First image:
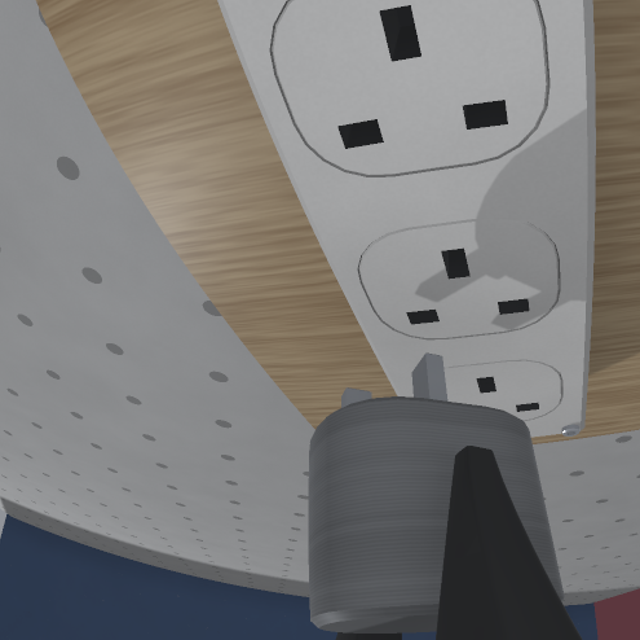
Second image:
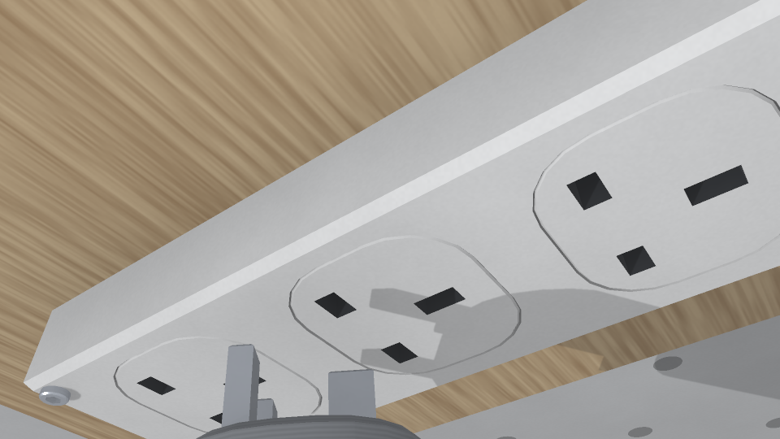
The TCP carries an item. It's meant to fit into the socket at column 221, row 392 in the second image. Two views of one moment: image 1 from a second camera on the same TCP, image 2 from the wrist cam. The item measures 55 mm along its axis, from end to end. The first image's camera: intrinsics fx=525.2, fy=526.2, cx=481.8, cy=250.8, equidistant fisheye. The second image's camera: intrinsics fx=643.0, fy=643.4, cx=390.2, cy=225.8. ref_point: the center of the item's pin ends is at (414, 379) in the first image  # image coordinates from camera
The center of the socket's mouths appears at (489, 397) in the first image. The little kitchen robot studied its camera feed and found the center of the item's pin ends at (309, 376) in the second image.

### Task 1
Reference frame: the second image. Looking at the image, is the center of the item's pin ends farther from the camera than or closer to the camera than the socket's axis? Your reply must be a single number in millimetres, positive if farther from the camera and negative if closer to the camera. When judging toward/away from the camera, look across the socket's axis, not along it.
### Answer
-38
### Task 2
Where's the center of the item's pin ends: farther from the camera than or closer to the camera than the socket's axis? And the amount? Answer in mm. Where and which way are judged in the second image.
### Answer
closer, 38 mm
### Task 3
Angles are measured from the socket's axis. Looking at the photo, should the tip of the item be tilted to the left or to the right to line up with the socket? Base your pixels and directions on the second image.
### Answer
To the right.
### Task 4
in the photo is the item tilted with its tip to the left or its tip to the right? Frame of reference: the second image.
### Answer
left
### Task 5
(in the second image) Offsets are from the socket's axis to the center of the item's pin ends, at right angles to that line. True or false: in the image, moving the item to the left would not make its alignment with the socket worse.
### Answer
True
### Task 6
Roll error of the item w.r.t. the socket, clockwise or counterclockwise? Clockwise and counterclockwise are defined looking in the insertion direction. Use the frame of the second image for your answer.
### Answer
clockwise
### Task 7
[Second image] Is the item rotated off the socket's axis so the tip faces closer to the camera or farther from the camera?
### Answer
closer
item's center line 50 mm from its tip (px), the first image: (435, 599)
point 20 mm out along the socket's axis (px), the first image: (493, 457)
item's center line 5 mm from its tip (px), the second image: (309, 403)
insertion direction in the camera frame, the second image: [-0.02, -0.74, 0.67]
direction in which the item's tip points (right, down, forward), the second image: [-0.07, -0.79, 0.61]
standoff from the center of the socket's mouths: 15 mm
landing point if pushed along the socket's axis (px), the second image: (314, 305)
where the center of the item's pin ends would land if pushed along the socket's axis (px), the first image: (416, 326)
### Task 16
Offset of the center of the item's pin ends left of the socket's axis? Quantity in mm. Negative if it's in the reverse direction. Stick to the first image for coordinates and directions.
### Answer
+20
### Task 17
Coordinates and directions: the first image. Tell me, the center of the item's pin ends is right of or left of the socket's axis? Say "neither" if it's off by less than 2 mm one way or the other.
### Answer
left
